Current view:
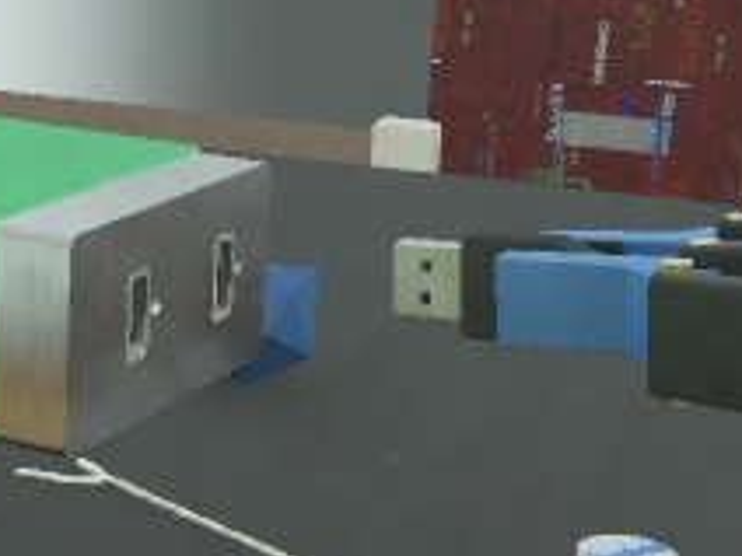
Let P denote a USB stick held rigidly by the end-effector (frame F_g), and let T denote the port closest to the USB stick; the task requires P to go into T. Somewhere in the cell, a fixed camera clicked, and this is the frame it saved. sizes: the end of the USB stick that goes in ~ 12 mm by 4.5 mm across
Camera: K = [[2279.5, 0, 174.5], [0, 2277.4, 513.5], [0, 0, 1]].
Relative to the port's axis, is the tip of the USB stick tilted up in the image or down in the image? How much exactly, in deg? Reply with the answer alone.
4° down
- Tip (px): (398, 276)
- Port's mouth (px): (223, 276)
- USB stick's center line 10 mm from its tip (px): (455, 281)
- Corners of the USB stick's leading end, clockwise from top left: (393, 242), (403, 237), (403, 308), (392, 314)
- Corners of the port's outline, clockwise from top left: (218, 242), (232, 237), (228, 309), (215, 315)
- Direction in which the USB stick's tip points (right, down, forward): [-0.89, -0.13, 0.44]
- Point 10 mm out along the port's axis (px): (276, 285)
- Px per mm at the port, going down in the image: 5.9
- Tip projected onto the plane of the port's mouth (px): (225, 247)
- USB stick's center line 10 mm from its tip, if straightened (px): (455, 285)
